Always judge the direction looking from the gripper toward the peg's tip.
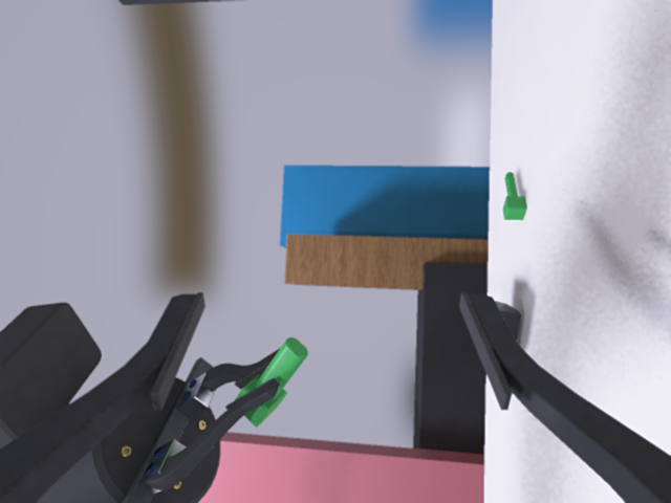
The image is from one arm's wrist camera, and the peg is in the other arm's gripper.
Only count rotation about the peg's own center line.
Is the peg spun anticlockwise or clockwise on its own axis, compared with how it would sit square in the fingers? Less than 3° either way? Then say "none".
Anticlockwise
